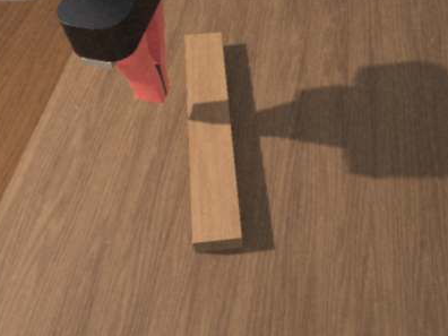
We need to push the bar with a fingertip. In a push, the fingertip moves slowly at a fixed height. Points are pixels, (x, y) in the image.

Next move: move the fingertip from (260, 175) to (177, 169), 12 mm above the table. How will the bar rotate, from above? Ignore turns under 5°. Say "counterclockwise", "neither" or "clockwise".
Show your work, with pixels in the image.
In the image, it goes mostly left.
The center of mass is at (210, 128).
The push's line passes below the center of mass.
Pushing left, below the center of mass, turns it clockwise.
Answer: clockwise
